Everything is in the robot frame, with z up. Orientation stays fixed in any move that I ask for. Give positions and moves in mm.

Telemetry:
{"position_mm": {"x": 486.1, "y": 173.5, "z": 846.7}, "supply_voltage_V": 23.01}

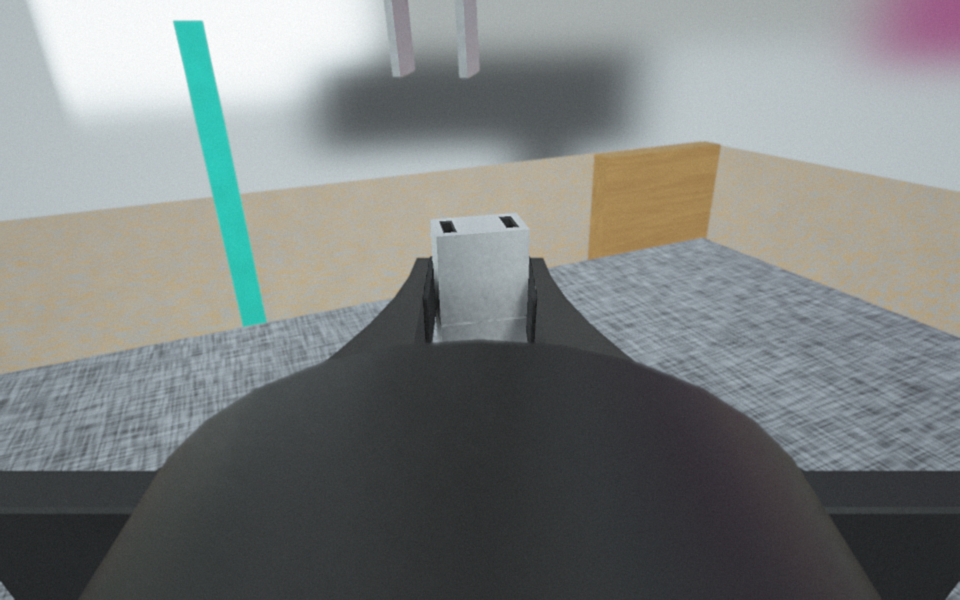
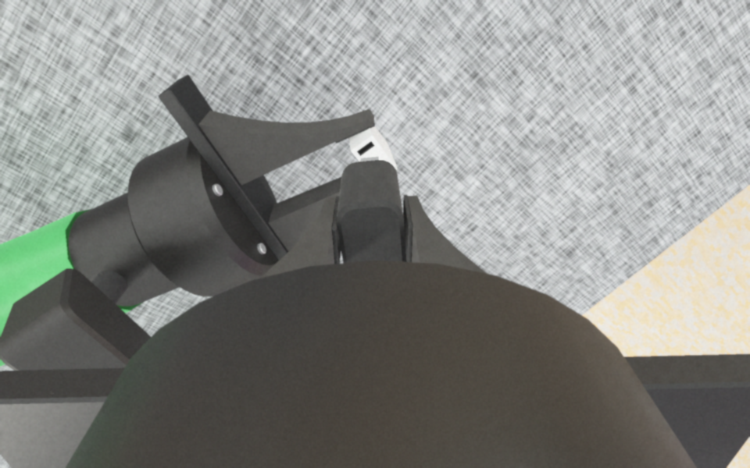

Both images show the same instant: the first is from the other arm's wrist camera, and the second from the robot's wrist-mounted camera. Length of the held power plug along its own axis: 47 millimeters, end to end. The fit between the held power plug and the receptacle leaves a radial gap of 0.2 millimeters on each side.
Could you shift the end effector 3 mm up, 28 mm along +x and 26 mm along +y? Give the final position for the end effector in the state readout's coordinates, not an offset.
{"x": 514.1, "y": 199.5, "z": 849.7}
